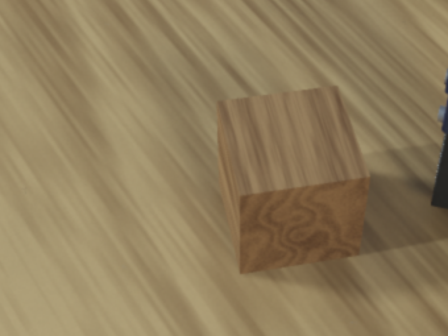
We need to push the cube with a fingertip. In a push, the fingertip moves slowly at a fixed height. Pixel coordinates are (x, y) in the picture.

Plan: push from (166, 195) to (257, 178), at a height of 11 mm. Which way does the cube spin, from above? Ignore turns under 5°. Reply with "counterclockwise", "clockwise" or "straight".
clockwise

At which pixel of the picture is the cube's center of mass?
(288, 179)
